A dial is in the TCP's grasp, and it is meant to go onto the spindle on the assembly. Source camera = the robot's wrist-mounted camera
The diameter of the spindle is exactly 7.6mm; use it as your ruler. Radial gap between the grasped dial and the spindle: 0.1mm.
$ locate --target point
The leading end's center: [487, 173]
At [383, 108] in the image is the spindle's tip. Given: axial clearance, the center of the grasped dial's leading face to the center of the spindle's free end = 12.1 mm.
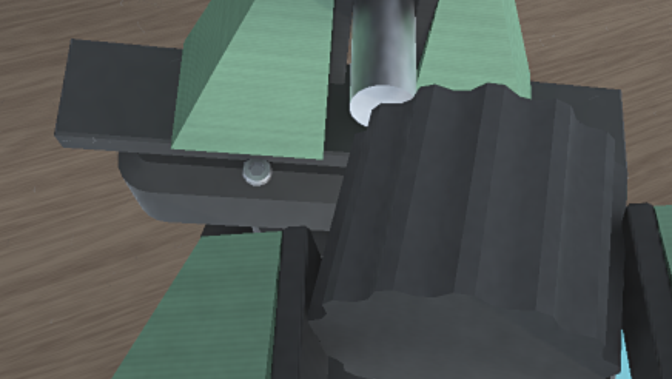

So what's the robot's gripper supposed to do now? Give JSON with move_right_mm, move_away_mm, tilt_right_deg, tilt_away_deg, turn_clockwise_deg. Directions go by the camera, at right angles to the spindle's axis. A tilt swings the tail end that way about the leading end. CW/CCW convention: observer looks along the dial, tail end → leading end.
{"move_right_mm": -10.6, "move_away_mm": 3.8, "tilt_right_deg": 11, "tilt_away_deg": -2, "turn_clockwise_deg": 0}
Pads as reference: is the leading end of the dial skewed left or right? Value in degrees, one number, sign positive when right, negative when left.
11
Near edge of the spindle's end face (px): [380, 85]
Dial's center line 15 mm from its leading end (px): [466, 311]
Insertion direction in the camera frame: [-0.04, -0.85, 0.53]
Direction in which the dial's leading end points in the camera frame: [0.15, -0.86, 0.50]
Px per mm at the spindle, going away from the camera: 5.9
